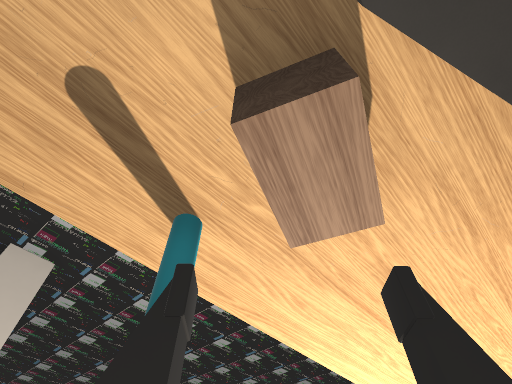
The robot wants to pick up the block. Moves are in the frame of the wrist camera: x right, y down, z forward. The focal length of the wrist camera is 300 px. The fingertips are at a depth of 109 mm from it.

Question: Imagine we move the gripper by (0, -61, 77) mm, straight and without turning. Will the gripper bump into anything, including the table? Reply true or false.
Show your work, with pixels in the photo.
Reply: Path of the gripper's tip: (291, 278) to (276, 143)
Height above the table: 105 mm to 6 mm
After 58 mm, a finger hits the block at (345, 196).
Answer: true

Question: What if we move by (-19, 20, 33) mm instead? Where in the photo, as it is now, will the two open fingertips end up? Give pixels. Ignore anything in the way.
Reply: (170, 301) and (316, 302)

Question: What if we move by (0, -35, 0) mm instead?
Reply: (196, 181) and (385, 183)

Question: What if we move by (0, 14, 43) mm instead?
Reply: (213, 280) and (349, 282)
